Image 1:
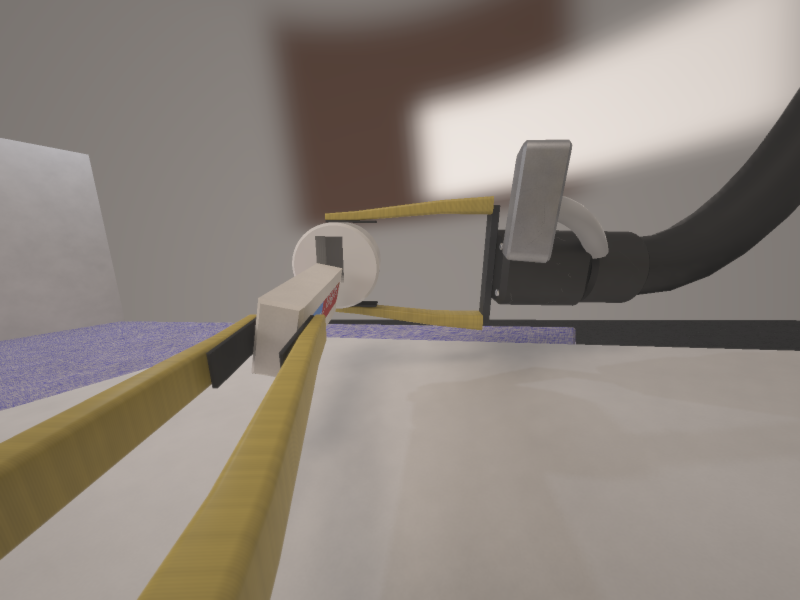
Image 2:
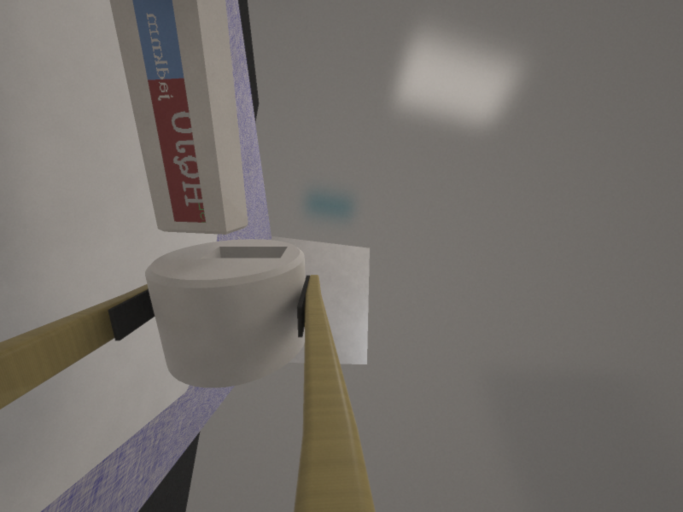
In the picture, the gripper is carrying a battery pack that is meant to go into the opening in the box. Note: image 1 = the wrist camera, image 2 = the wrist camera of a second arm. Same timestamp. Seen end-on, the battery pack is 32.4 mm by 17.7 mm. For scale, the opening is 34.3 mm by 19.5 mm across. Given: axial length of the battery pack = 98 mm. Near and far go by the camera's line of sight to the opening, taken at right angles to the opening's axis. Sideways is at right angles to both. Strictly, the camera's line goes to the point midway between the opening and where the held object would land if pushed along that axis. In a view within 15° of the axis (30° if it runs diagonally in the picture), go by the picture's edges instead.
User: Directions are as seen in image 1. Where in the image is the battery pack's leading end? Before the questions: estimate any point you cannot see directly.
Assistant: [326, 287]
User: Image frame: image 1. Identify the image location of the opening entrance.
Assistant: [329, 260]
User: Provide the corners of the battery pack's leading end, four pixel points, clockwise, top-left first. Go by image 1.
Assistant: [319, 265], [340, 269], [334, 308], [313, 304]
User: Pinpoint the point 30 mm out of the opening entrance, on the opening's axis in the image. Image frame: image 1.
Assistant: [320, 266]
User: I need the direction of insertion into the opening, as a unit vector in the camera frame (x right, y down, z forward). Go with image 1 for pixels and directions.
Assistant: [-0.04, -0.26, 0.96]
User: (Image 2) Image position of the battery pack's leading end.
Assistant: [205, 229]
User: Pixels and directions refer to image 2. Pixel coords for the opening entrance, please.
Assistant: [247, 251]
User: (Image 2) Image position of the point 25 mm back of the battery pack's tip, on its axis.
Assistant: [197, 172]
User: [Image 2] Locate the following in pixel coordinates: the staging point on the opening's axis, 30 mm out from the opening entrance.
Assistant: [240, 186]
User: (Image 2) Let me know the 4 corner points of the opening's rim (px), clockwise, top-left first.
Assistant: [200, 258], [219, 246], [287, 246], [280, 258]
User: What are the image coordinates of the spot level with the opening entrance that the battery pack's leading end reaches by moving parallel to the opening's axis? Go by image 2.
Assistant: [209, 251]
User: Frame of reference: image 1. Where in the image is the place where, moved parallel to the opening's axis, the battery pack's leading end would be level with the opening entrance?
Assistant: [329, 284]
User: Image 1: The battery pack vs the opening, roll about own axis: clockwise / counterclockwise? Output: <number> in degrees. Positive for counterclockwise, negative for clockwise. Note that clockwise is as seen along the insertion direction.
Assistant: -11
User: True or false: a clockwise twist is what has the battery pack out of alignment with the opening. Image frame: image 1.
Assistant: True
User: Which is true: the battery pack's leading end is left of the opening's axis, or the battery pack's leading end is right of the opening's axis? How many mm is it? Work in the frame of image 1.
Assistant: 1 mm left
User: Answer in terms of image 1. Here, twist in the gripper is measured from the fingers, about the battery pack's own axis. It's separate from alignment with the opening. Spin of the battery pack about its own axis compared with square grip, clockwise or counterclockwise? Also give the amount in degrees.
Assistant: 11° clockwise
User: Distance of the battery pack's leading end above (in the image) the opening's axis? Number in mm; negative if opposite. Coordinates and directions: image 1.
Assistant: -18
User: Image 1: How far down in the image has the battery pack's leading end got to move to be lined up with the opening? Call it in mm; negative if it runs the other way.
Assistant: -18
